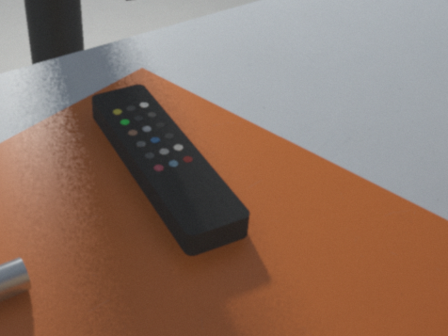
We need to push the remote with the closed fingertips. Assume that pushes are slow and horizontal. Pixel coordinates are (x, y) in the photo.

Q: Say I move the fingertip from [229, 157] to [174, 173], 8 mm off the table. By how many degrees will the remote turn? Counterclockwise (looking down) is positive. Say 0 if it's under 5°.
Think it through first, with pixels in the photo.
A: In the photo, it goes mostly left.
The center of mass is at [161, 158].
The push's line passes below the center of mass.
Pushing left, below the center of mass, turns it clockwise.
Answer: -15
